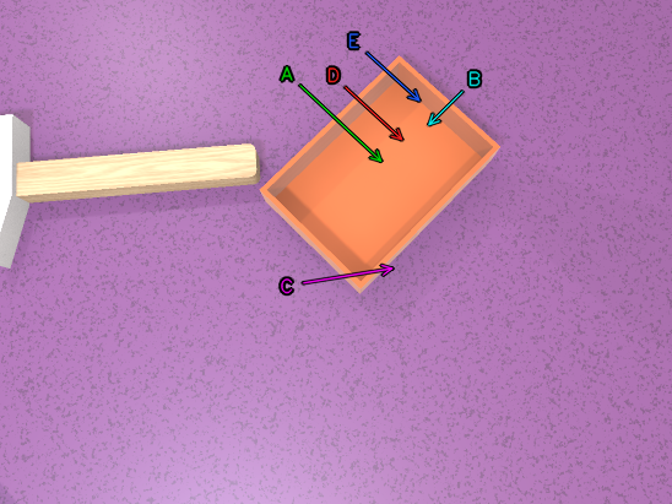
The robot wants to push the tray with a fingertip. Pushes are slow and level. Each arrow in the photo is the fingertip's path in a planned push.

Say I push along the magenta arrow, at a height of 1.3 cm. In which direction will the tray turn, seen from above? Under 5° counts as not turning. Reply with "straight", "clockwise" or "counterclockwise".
counterclockwise
